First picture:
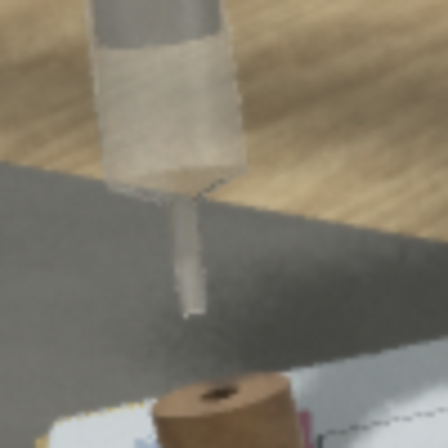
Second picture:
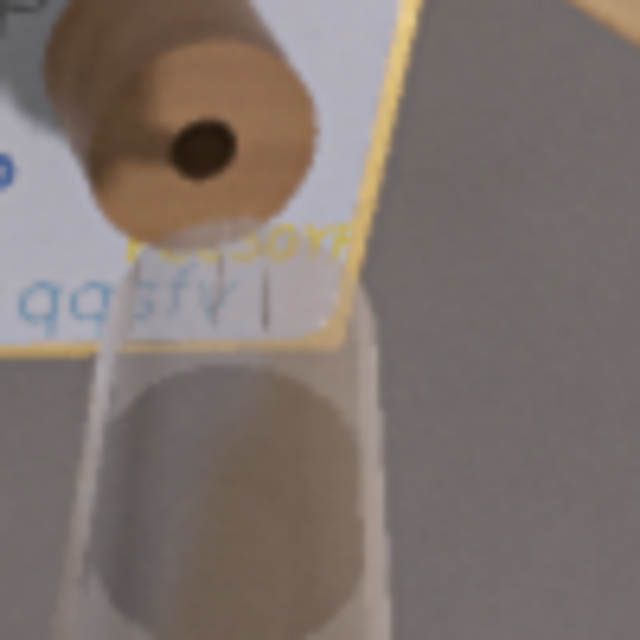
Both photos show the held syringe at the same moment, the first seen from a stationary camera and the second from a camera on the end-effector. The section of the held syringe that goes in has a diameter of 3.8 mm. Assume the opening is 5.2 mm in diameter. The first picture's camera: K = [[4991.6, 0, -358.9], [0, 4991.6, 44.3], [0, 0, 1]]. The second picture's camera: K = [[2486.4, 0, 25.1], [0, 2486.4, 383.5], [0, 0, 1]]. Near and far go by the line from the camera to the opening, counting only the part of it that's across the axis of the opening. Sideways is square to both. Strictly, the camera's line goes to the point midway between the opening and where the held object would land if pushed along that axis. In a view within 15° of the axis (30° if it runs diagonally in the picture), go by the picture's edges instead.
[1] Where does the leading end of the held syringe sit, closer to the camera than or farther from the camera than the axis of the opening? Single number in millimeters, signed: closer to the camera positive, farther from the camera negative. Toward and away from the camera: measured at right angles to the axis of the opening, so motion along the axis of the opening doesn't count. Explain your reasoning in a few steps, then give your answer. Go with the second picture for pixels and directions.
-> The second picture: tip at (244, 234), opening at (203, 150)
The first picture: tip at (194, 312), opening at (219, 394)
Let g be the gap along the axis, d the offset away from the second picture's camera, and s the offset to the right in the second picture
s ≈ -0.3 mm
In the second picture it looks 6.5 mm out along the axis: 0.56 g + 0.83 d = 6.5
In the first picture it looks 10.3 mm out along the axis: 0.97 g - 0.12 d - 0.2 s = 10.3
Solving: g = 10.6 mm, d = 0.7 mm
=> -0.7
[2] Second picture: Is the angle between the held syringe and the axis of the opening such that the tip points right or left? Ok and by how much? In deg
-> right, 13°
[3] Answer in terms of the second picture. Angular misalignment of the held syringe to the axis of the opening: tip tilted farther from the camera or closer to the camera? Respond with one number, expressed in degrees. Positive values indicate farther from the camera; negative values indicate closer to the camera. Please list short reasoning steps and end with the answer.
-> Tip at (244, 234)
30 mm back along its center line: (232, 448)
If it were straight, that would be at (387, 495)
The difference has a component of 95.1 px closer to the camera
At about 12.76 px/mm, that's 95.1 / 12.76 = 7.5 mm
Its back end leans asin(7.5 / 30) = 14° that way, so its tip points farther from the camera
=> 14
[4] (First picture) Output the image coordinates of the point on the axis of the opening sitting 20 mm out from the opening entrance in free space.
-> (183, 237)
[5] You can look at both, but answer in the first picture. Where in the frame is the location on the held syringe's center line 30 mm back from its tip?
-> (163, 69)
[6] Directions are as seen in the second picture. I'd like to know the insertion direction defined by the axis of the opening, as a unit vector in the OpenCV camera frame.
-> [-0.21, -0.56, 0.80]
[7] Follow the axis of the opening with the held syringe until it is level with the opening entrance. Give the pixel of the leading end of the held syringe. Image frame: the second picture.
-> (203, 159)
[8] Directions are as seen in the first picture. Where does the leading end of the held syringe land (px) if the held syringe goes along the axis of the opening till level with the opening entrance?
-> (213, 396)
